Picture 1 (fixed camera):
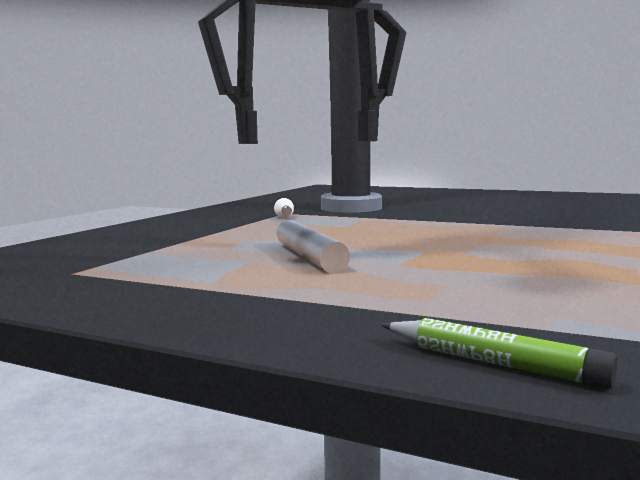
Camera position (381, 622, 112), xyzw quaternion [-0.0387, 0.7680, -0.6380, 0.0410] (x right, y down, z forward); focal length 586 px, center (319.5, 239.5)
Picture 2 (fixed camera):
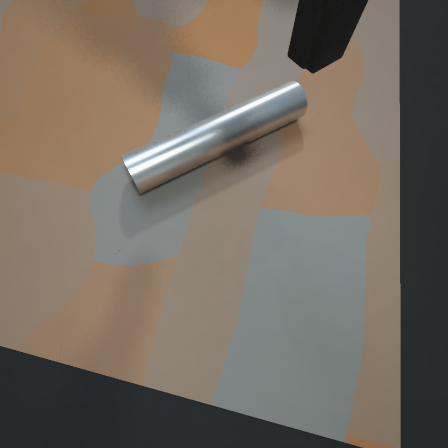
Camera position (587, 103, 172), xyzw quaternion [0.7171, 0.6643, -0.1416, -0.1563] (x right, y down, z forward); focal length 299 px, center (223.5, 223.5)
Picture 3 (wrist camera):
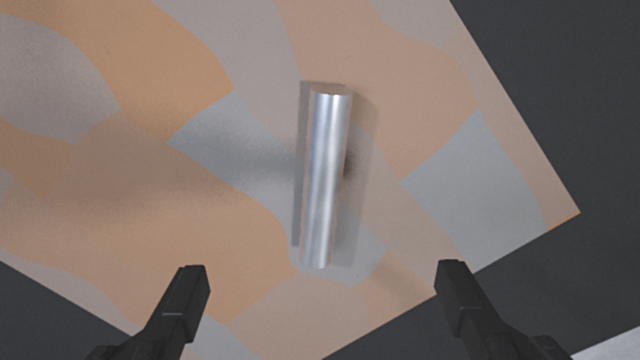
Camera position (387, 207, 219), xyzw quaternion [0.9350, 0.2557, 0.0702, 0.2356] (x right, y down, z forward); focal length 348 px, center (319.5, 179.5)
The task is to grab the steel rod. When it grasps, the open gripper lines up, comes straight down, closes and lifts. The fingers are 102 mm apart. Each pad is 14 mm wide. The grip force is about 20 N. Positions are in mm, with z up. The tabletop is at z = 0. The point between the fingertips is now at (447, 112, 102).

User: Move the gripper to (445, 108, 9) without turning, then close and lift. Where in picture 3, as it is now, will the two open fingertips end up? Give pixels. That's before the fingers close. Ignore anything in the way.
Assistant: (240, 183) and (388, 180)

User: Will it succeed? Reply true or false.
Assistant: true

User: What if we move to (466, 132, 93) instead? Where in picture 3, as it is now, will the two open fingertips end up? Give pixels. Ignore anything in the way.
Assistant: (269, 251) and (488, 247)

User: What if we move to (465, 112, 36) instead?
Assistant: (265, 213) and (426, 209)
